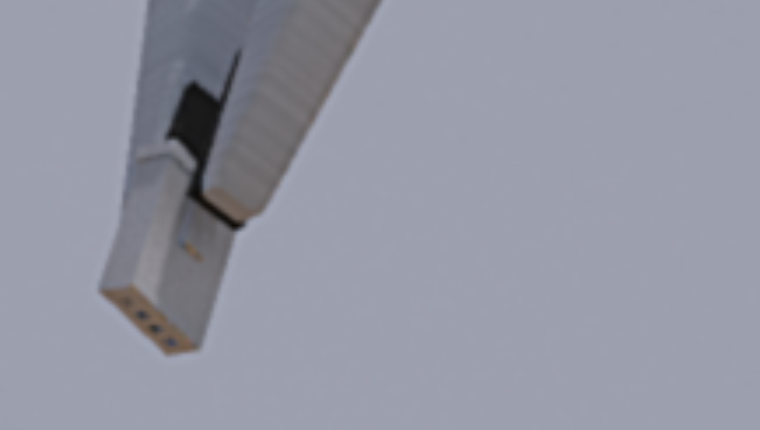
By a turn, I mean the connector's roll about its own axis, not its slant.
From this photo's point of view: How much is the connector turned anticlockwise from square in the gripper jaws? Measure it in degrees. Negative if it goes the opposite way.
-16.6
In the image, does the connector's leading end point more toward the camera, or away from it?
toward
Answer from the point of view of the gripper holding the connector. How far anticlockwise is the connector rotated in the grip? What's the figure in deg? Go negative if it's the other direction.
16.6
